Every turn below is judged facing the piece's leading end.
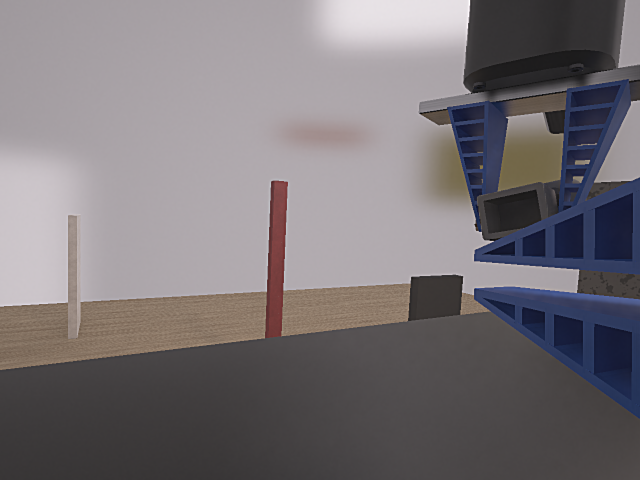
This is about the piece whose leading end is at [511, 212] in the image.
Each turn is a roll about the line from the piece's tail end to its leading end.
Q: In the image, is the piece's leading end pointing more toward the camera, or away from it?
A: Toward

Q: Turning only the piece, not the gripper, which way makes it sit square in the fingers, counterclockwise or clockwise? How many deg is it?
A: Clockwise, 13 degrees

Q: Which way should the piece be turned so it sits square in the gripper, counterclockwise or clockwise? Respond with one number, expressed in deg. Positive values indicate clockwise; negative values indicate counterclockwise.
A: 13
